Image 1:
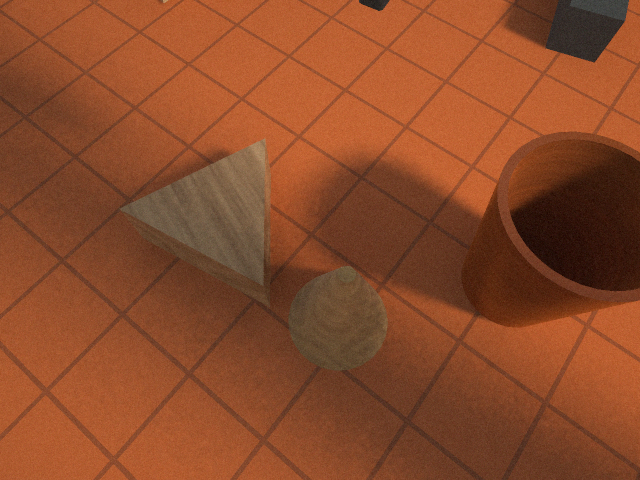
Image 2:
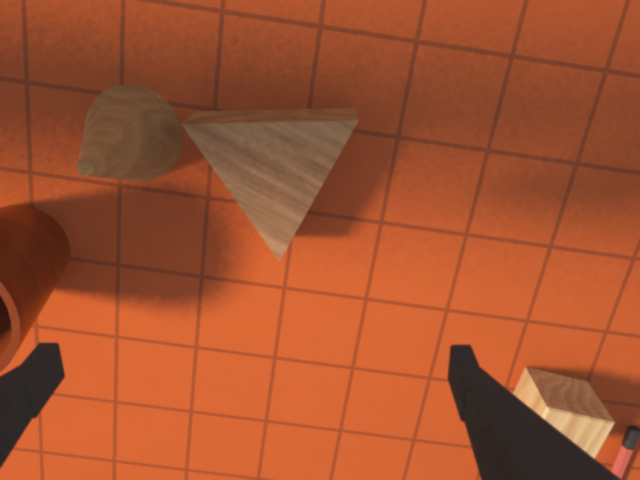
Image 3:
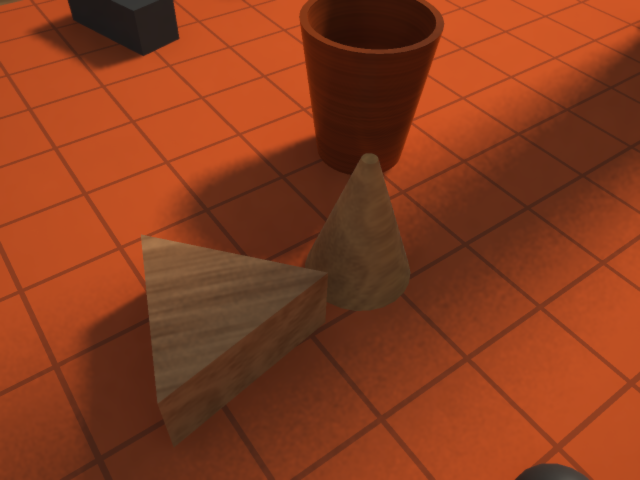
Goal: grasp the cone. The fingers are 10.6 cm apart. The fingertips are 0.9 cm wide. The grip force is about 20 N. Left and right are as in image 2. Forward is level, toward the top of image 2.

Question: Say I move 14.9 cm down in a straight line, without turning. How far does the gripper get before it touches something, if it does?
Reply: About 13.9 cm
